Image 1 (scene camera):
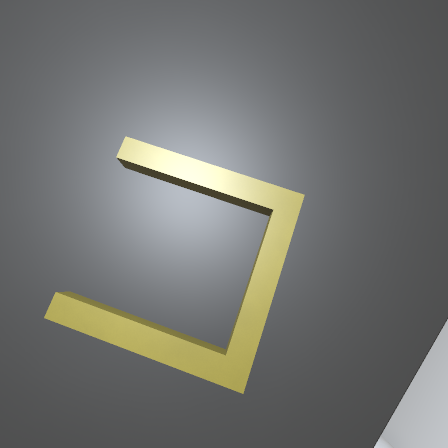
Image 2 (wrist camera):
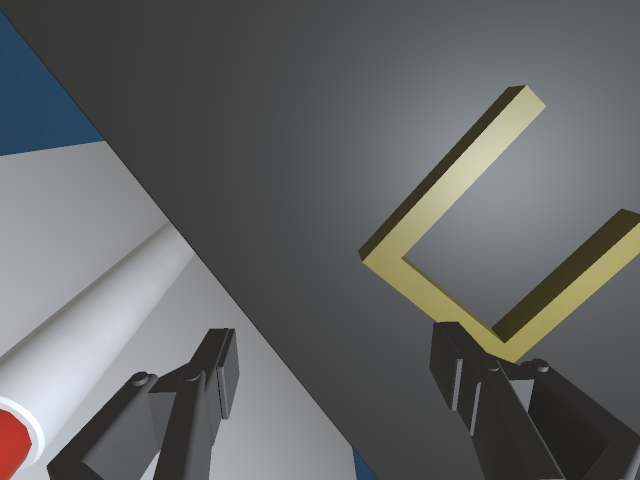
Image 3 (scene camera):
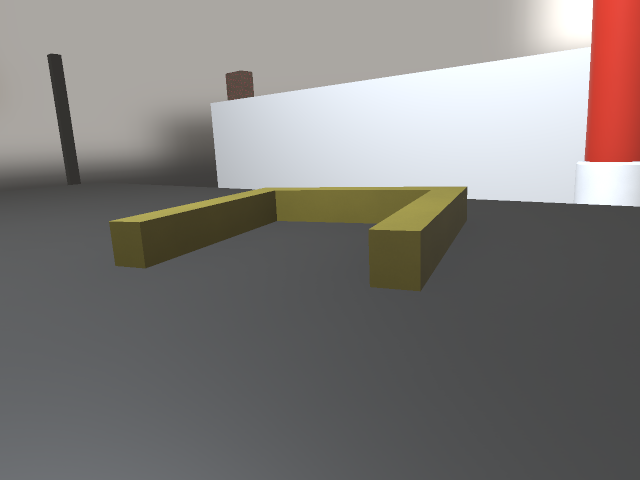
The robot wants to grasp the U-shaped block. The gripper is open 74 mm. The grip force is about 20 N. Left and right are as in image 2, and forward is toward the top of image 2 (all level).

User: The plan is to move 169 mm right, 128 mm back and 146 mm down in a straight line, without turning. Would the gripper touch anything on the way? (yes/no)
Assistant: no
